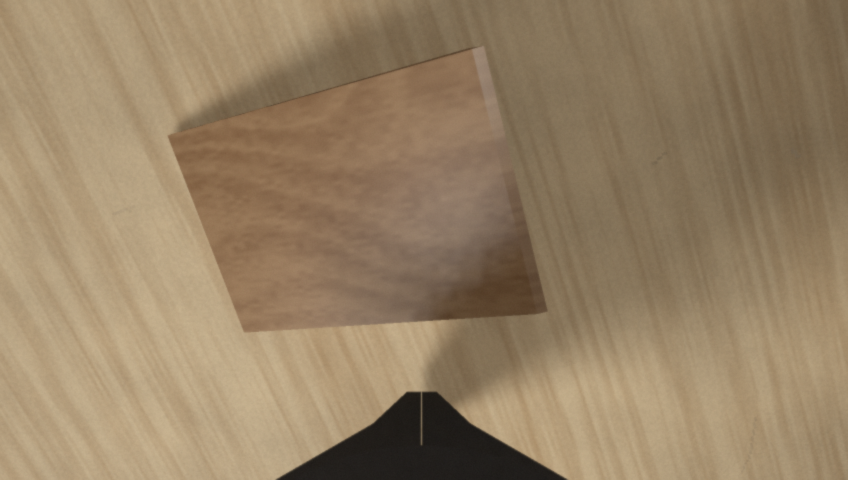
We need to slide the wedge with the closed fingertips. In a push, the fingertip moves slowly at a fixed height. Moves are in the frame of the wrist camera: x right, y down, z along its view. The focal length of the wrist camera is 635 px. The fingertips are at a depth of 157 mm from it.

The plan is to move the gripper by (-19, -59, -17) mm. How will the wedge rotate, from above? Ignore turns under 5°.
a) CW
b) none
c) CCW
a

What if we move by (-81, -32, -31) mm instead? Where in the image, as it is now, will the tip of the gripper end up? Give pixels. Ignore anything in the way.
(12, 294)
